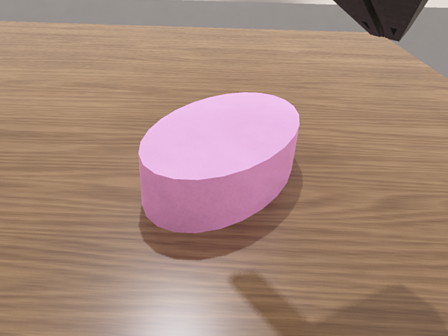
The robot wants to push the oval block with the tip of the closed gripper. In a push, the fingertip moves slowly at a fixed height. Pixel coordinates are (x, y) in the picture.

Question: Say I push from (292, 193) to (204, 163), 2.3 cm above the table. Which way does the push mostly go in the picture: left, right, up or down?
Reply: left

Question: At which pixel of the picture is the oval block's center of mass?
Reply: (224, 151)

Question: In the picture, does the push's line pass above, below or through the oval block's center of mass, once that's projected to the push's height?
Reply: Below it

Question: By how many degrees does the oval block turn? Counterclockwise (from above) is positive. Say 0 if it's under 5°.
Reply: -35
